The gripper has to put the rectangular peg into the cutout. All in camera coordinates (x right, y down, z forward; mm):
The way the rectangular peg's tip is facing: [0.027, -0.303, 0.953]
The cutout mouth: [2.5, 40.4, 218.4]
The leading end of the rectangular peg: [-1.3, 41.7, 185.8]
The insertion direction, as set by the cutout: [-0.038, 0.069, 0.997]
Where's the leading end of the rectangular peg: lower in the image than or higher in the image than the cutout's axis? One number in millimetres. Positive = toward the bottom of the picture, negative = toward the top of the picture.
4
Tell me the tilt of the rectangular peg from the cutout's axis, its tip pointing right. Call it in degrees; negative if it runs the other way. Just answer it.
4
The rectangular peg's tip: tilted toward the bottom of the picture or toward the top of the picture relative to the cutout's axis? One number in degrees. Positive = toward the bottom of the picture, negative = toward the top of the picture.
-22
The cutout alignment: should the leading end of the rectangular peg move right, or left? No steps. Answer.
right
